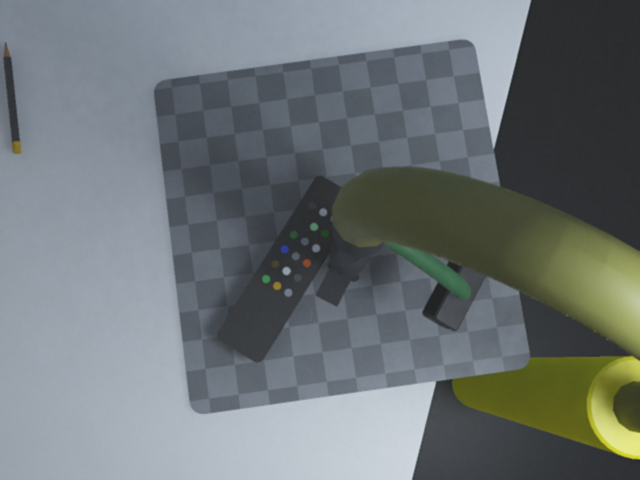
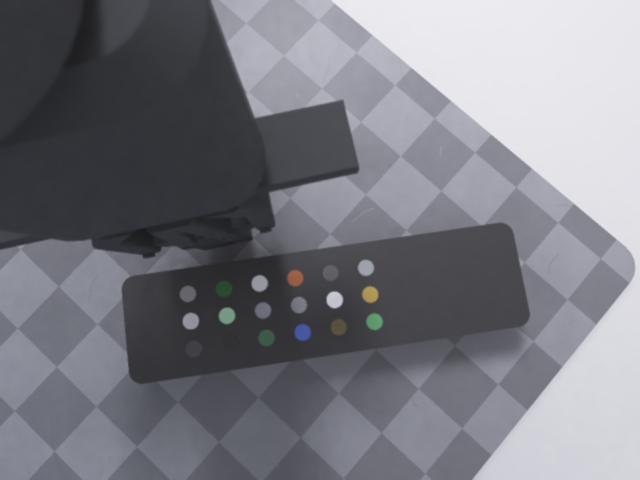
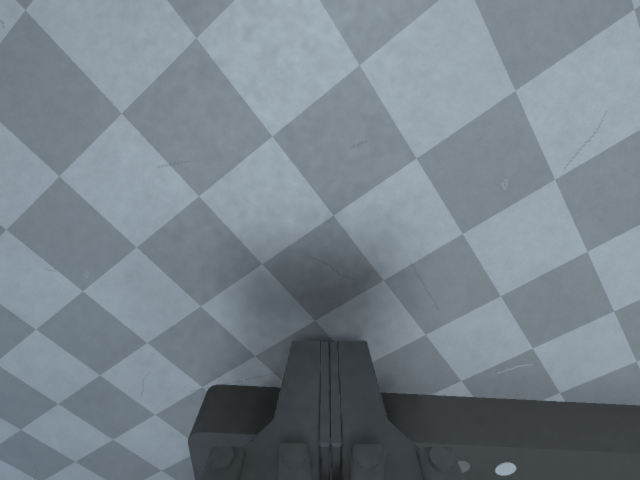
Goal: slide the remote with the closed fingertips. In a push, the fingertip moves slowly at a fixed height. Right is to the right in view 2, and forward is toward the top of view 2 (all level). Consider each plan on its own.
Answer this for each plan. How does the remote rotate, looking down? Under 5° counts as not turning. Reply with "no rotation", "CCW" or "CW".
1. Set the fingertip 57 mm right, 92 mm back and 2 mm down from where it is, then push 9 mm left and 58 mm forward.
no rotation
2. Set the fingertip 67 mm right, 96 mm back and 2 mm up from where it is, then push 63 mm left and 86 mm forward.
CW
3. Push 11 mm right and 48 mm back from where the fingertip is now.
CCW
